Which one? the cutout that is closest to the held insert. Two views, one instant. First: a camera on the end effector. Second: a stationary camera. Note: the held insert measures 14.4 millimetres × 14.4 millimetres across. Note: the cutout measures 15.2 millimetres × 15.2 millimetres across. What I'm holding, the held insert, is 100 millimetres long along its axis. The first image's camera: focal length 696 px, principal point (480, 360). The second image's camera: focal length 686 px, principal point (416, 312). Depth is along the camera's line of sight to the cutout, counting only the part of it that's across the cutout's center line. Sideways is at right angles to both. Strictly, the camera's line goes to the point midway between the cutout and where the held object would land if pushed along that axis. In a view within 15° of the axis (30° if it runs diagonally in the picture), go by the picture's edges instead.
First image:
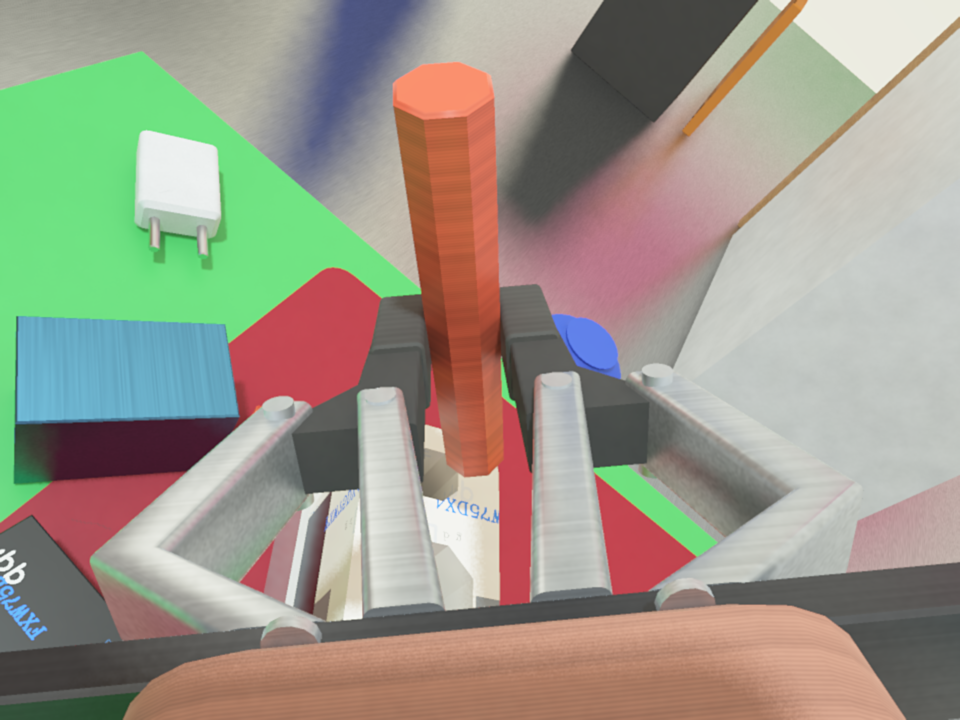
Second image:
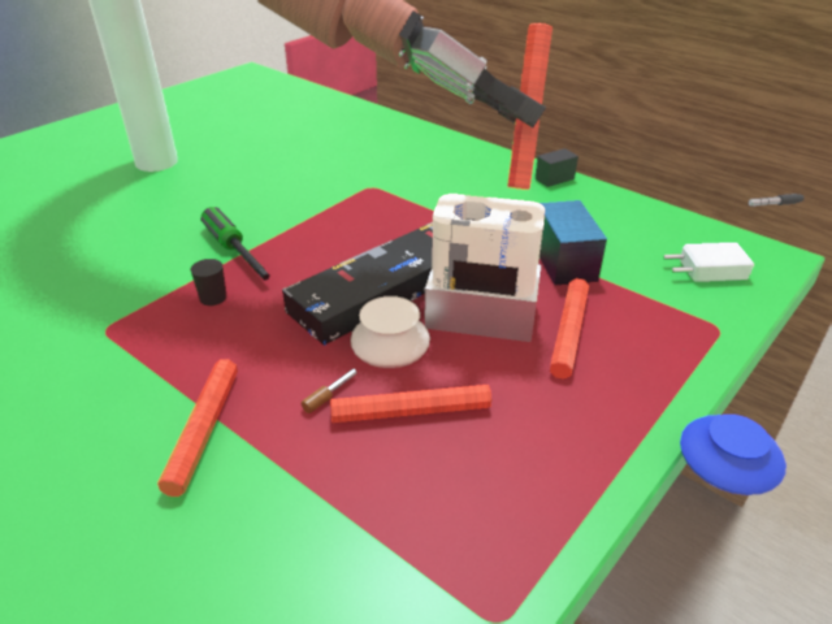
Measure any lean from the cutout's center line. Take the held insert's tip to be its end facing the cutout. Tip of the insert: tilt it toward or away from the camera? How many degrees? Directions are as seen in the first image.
Toward, 19°
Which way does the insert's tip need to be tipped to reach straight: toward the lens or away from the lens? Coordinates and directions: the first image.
Toward the lens, by 19°.
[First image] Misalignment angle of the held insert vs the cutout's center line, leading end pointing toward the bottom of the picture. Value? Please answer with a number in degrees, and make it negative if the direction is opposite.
25
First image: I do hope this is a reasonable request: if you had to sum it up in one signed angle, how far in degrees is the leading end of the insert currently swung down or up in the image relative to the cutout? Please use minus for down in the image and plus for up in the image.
-25°
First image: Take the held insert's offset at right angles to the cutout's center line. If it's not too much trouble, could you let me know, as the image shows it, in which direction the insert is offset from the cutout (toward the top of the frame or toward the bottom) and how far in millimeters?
Toward the bottom of the frame, 4 mm
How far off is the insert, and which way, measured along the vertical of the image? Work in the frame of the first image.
4 mm toward the bottom
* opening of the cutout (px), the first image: (434, 474)
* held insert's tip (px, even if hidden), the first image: (474, 453)
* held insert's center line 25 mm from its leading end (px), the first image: (469, 395)
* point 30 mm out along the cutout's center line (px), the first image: (485, 422)
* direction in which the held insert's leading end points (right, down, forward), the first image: [0.04, 0.63, 0.78]
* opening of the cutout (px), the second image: (520, 215)
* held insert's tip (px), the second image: (518, 188)
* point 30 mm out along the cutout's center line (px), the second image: (525, 174)
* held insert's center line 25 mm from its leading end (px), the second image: (523, 149)
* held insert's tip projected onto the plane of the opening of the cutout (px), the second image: (515, 216)
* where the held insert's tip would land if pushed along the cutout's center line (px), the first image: (439, 486)
